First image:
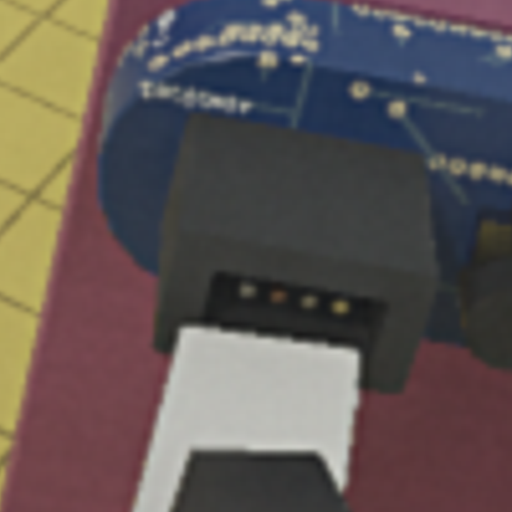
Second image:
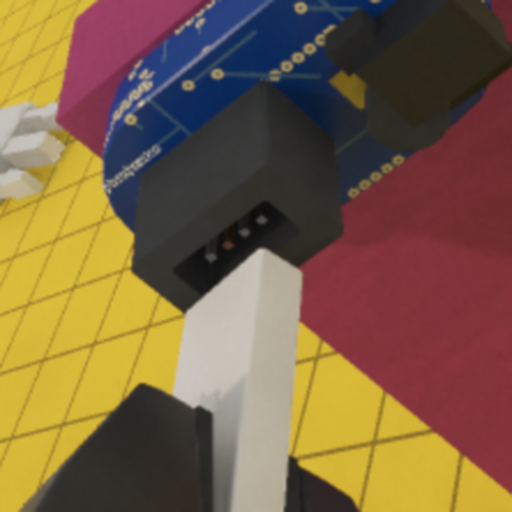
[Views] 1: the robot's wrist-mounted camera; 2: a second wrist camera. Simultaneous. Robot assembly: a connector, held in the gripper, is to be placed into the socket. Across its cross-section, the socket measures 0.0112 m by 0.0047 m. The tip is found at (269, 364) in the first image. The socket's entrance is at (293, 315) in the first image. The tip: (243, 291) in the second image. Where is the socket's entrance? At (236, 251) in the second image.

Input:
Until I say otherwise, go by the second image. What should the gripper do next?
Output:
Tilt the connector's tail end 6° right and 5° towards the camera, pivoting on its tip. Turn it 9° clockwise, as seen from its tail end. Move the connector 1 mm left and 2 mm towards the camera. Then guide it straight in.
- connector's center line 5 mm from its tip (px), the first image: (257, 422)
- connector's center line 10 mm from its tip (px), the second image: (231, 392)
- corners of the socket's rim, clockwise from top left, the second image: (169, 270), (265, 198), (303, 231), (208, 301)
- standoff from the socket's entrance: 2 mm
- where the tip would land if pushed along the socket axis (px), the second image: (243, 271)
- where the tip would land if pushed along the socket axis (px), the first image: (269, 337)
